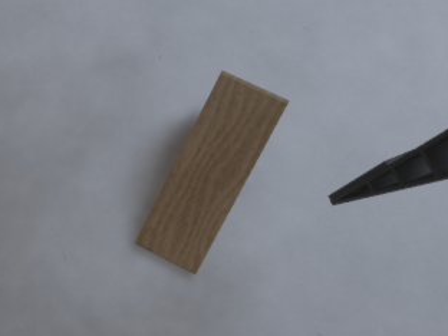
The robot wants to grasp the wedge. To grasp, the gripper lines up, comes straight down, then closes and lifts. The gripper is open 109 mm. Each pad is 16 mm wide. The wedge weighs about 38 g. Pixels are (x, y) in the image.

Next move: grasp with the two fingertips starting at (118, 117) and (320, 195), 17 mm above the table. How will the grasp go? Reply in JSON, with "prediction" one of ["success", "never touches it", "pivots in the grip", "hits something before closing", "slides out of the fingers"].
{"prediction": "success"}
